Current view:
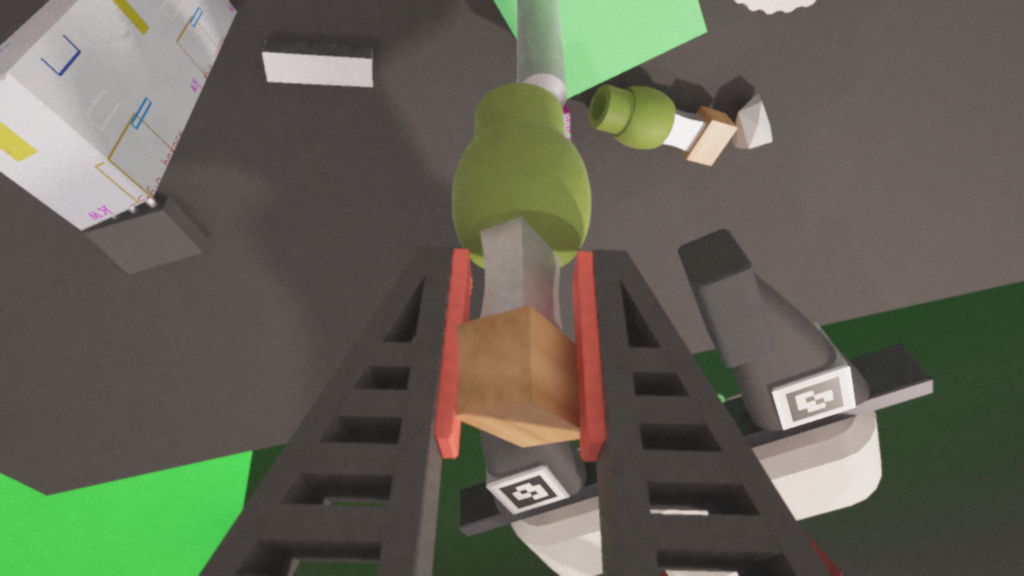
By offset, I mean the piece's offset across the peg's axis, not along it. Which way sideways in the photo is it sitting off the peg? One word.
left
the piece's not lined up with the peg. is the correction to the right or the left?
to the right
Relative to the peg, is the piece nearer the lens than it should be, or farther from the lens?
Nearer
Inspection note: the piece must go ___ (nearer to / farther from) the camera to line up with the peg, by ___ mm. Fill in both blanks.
Farther from, 2.1 mm
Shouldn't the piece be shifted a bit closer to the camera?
No
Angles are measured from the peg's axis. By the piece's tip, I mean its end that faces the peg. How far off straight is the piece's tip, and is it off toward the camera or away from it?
7°, toward the camera
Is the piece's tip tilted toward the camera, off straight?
Yes.
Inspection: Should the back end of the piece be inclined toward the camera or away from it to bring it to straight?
The back end should be inclined 7° toward the camera.
